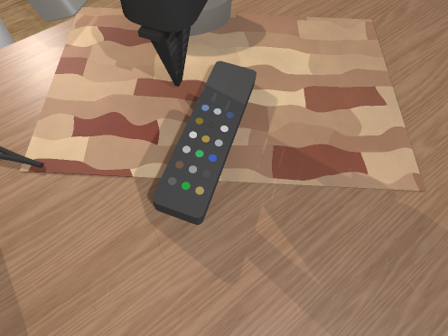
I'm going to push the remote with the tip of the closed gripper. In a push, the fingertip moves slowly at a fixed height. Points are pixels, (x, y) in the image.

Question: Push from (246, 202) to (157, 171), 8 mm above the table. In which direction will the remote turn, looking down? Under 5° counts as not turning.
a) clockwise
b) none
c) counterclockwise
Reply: a

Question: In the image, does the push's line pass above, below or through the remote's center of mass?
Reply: Below it

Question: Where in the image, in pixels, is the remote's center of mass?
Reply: (210, 133)

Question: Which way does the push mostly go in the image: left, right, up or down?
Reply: left
